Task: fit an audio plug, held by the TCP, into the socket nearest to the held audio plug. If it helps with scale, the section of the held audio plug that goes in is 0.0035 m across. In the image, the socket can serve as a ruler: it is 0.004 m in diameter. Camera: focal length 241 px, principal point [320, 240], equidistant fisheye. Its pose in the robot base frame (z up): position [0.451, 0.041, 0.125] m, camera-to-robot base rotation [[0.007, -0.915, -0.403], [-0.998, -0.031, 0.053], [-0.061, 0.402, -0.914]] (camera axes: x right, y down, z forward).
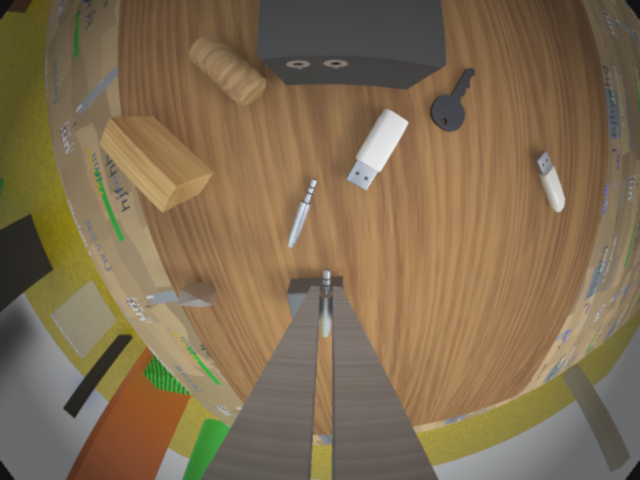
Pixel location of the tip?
[326, 269]

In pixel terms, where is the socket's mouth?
[335, 63]

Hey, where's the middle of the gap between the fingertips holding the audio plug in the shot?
[326, 297]

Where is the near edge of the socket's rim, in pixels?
[335, 61]

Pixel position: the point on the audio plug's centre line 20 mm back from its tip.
[326, 303]

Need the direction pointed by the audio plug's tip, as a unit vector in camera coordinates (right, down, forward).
[0.01, -0.92, -0.40]

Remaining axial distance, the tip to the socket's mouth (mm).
86.1 mm

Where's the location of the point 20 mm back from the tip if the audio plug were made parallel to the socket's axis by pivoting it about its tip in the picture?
[326, 303]

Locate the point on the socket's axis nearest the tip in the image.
[331, 273]

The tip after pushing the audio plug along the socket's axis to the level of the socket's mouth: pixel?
[329, 66]

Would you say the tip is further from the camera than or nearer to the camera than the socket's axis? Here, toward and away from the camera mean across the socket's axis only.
further

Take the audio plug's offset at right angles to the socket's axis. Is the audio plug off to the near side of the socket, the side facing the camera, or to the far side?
far

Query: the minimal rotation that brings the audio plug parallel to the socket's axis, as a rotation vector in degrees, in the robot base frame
[0, 0, 0]

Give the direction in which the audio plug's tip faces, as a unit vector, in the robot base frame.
[1.00, 0.00, 0.00]
